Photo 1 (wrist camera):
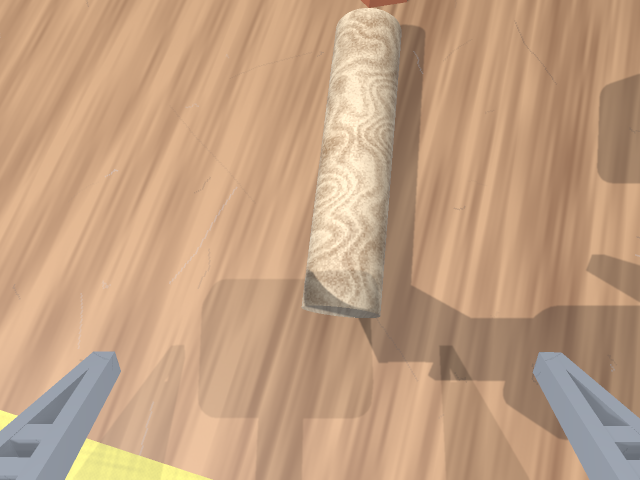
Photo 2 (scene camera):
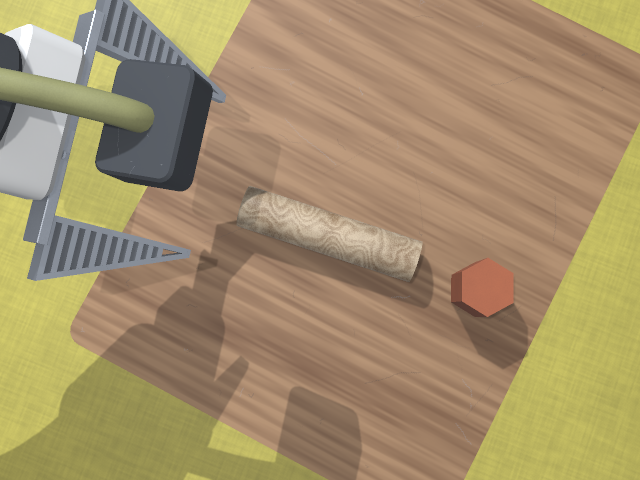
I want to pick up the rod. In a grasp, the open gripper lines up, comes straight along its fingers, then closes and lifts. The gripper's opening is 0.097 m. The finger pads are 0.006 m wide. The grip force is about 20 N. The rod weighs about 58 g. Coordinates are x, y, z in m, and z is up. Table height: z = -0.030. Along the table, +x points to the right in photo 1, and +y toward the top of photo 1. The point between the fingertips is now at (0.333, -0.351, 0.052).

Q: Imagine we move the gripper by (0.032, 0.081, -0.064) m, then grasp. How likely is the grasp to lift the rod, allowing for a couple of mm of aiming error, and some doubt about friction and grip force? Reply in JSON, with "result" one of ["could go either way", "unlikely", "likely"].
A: {"result": "likely"}
